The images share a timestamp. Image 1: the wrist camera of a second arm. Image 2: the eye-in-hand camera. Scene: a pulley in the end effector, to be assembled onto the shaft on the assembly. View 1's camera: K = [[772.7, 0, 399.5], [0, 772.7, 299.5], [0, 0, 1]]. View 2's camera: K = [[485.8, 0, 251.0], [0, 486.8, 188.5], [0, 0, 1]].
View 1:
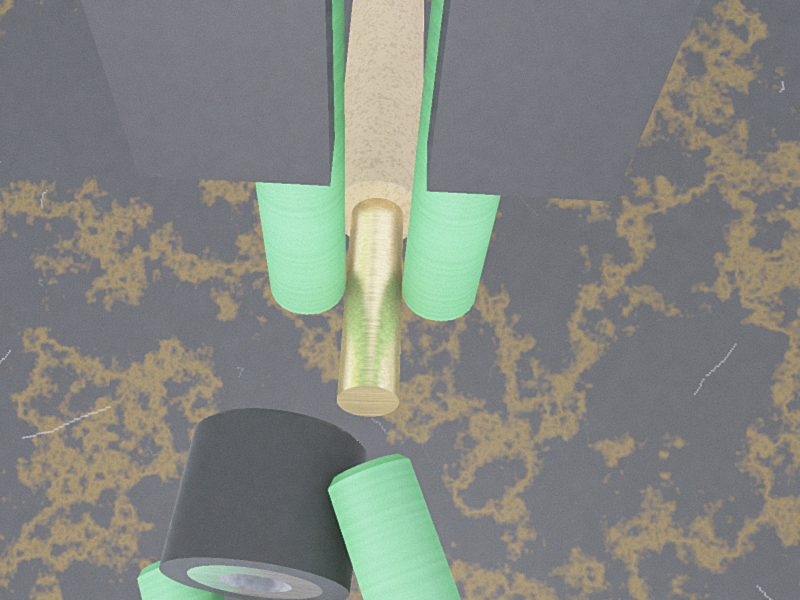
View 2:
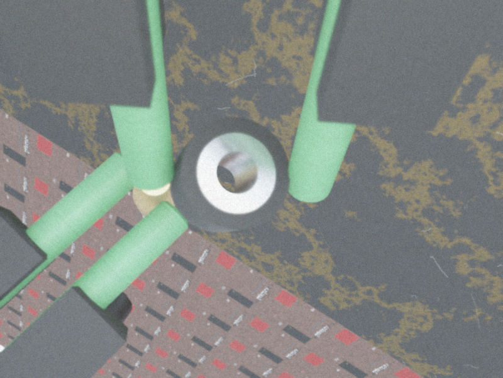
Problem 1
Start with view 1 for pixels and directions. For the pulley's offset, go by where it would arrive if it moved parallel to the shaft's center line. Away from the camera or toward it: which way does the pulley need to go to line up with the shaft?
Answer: toward
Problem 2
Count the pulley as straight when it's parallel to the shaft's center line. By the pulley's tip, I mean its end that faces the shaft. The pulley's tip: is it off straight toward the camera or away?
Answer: Toward, by 5°.
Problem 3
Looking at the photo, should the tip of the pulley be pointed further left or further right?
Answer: It should be pointed further left.
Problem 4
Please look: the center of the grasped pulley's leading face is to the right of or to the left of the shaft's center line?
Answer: Left
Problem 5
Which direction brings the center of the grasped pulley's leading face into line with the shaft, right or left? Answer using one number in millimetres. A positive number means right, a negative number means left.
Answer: 12.7
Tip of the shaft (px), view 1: (367, 401)
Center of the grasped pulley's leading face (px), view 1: (282, 442)
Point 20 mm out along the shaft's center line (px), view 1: (361, 532)
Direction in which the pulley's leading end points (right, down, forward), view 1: [0.10, -0.84, 0.53]
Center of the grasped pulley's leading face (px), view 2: (217, 183)
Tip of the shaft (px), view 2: (154, 178)
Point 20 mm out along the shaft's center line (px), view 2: (153, 167)
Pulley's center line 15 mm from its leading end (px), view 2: (230, 176)
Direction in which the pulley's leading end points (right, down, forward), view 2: [-0.29, 0.11, 0.95]
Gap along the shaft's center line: 1.6 mm
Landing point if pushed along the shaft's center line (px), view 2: (216, 184)
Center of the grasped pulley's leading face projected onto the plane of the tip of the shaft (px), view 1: (283, 433)
